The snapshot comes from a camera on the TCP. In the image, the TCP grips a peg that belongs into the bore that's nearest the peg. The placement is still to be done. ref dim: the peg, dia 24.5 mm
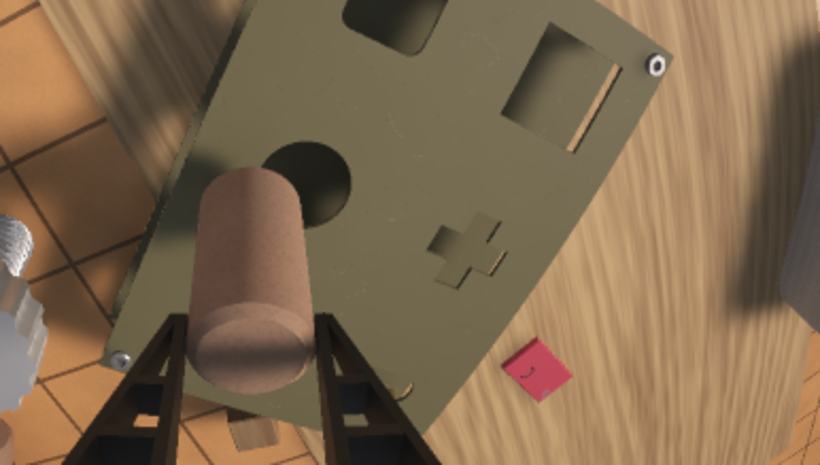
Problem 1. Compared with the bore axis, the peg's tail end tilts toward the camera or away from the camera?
away

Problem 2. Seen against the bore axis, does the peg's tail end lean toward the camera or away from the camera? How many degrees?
away, 6°

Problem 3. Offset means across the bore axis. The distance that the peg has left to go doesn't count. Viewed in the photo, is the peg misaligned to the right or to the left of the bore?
Left

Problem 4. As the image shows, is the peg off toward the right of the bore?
No

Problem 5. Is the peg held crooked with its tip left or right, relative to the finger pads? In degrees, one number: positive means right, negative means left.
0
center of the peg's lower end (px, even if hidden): [250, 206]
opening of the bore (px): [304, 186]
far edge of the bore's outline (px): [310, 228]
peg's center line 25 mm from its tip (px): [250, 270]
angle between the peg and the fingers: 4°
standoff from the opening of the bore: 0.0086 m
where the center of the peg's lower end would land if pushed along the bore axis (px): [248, 190]
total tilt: 7°
